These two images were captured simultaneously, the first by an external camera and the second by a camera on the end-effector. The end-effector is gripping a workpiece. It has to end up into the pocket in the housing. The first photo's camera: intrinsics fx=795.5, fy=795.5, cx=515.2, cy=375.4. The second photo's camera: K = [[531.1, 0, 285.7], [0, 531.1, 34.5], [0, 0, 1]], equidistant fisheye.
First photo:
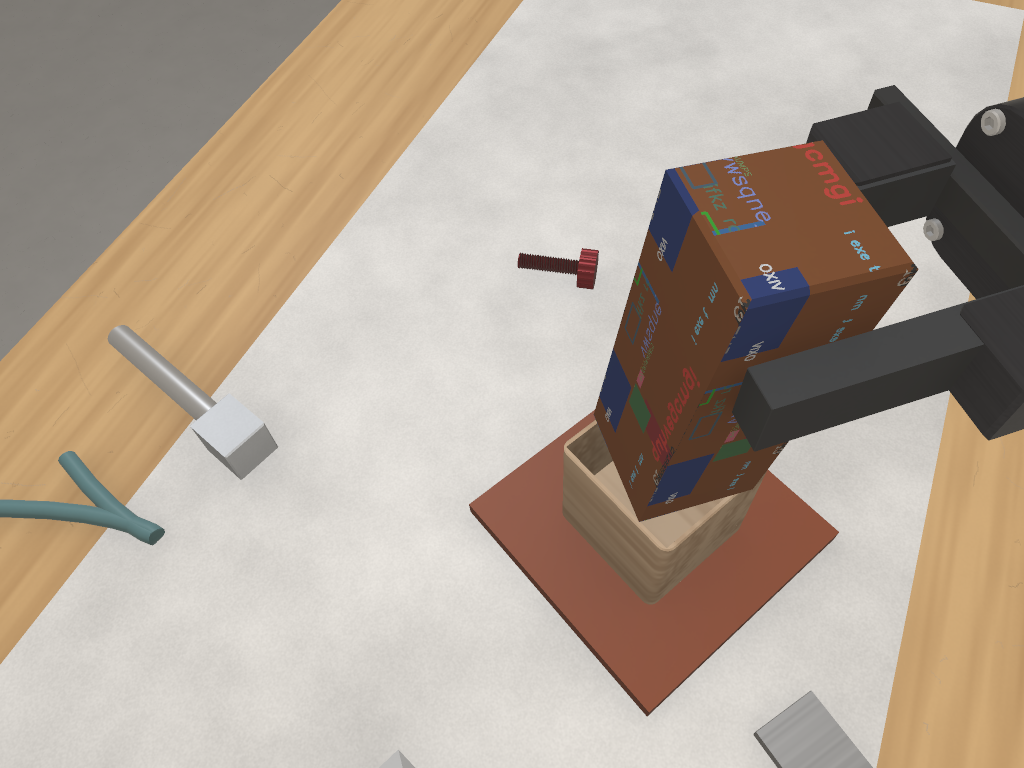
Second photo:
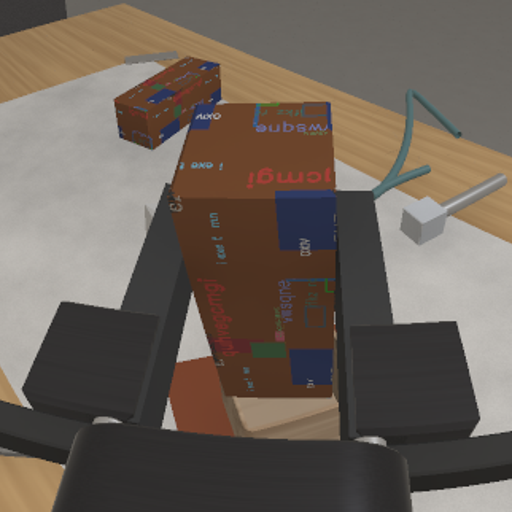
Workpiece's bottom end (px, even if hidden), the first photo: [670, 452]
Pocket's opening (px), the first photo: [665, 453]
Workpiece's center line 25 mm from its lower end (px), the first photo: [695, 402]
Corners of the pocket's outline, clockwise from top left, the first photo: [566, 446], [665, 371], [768, 460], [666, 548]
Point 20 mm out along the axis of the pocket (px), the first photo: [675, 413]
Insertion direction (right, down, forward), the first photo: [0.04, 0.56, 0.83]
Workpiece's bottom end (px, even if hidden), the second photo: [280, 356]
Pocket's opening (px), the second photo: [288, 365]
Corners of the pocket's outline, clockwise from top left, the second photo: [216, 336], [320, 311], [366, 392], [248, 428]
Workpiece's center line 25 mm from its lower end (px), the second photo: [275, 313]
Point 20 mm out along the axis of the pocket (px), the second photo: [288, 328]
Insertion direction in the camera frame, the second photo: [-0.01, 0.93, 0.36]
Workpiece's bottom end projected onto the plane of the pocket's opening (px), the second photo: [280, 364]
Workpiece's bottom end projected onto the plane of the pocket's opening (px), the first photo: [668, 461]
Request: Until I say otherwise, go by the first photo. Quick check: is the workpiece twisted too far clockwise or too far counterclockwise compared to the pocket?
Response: clockwise
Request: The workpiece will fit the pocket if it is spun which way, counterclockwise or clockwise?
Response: counterclockwise
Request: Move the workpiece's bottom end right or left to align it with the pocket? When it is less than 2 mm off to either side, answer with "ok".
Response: ok
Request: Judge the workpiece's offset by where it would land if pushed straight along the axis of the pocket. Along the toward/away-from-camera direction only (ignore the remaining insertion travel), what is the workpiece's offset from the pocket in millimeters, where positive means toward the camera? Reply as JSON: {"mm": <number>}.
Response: {"mm": 2}
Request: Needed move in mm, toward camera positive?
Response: -2 mm
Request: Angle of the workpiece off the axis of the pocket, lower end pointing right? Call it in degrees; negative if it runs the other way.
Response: -6.1
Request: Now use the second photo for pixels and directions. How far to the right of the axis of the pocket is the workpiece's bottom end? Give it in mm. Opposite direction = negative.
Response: -2
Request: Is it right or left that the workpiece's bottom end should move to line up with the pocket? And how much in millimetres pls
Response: 2 mm right
